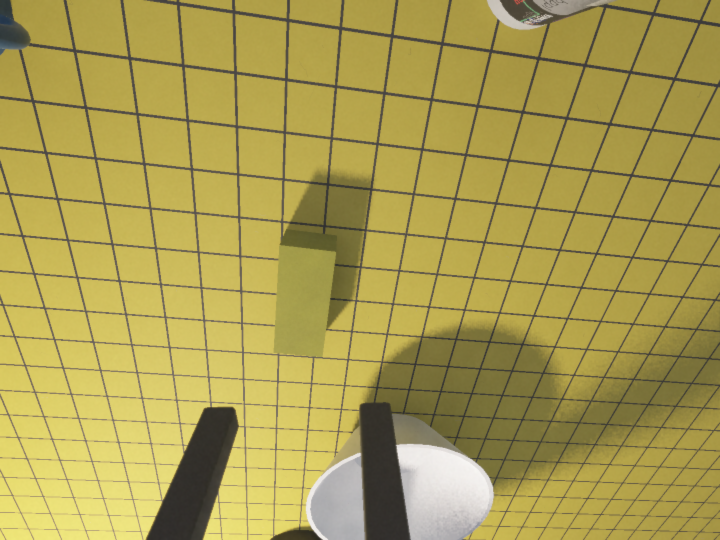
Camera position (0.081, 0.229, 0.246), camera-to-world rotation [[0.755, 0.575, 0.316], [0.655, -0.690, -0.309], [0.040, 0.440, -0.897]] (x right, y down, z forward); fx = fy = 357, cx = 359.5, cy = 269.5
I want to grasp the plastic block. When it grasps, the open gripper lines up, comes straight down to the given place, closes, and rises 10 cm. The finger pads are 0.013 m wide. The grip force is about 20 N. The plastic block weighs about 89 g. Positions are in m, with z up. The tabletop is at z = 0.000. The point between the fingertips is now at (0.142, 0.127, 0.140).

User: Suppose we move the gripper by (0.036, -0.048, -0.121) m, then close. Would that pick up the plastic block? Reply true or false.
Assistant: false

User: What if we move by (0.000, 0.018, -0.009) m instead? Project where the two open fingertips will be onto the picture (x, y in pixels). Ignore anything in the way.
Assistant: (268, 372) and (387, 369)

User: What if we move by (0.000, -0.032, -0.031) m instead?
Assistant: (219, 402) and (315, 400)
